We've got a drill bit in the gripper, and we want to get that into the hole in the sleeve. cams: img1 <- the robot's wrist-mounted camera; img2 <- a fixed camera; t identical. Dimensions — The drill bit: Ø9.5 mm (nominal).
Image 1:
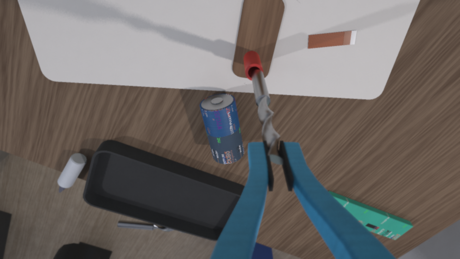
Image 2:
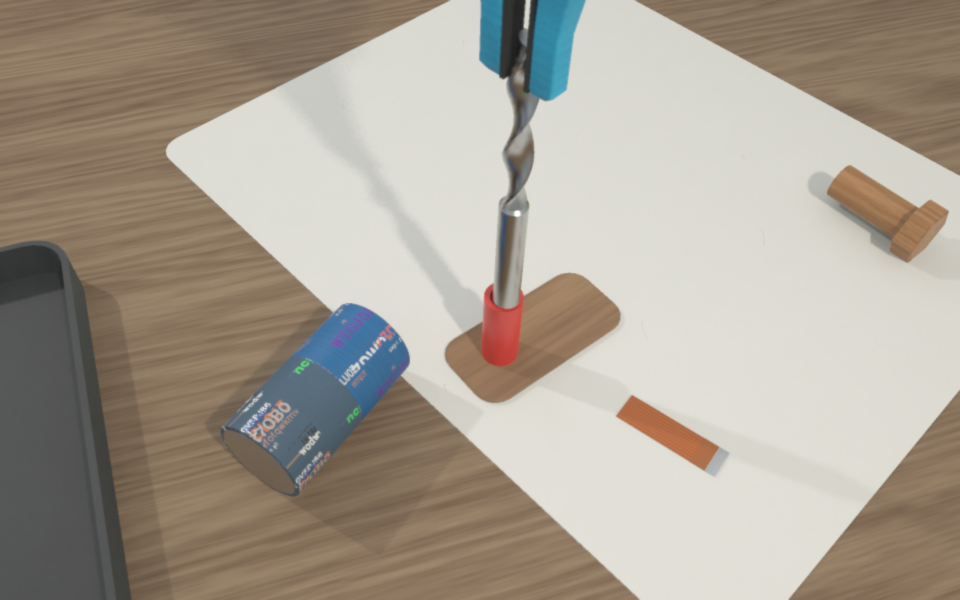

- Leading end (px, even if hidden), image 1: (257, 74)
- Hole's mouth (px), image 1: (254, 72)
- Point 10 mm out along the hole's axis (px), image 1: (255, 77)
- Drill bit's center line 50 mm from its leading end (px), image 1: (263, 104)
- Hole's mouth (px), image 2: (503, 296)
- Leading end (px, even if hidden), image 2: (506, 299)
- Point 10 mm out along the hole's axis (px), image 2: (505, 277)
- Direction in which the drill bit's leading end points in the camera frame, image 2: [-0.02, 0.62, 0.79]
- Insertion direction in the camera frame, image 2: [-0.02, 0.62, 0.79]
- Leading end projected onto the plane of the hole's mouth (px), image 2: (506, 302)
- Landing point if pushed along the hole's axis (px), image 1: (257, 74)
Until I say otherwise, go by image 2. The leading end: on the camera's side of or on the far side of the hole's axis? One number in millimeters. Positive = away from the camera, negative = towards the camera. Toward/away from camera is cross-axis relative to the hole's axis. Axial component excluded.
-2.5
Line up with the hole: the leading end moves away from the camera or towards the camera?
Away
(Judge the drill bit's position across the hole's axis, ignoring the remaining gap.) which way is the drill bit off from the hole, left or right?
right
